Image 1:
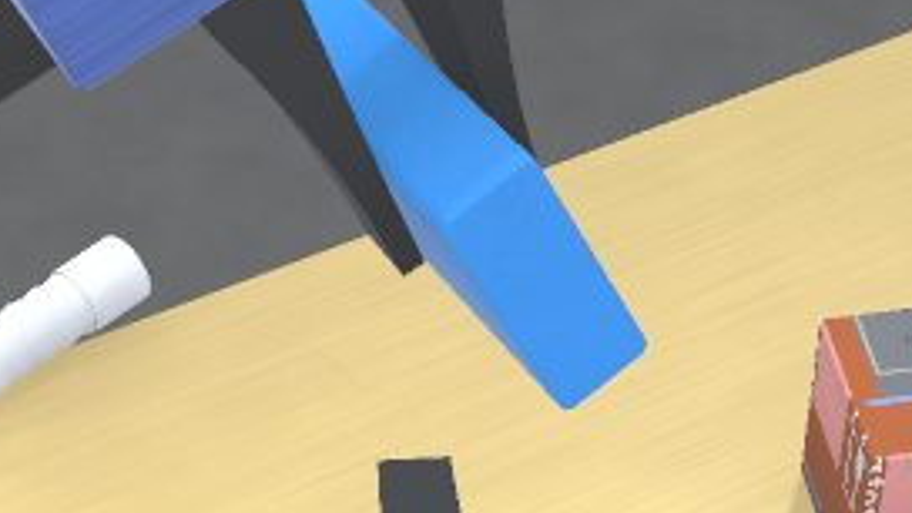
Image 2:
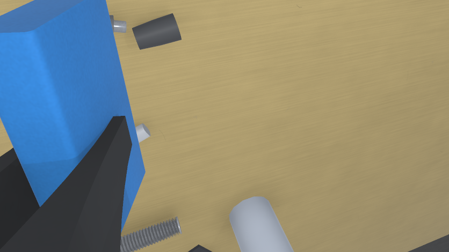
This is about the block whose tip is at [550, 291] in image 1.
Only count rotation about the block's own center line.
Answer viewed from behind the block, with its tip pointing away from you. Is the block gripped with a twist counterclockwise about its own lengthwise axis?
no
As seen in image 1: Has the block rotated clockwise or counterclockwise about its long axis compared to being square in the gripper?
counterclockwise
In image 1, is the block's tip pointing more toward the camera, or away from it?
toward
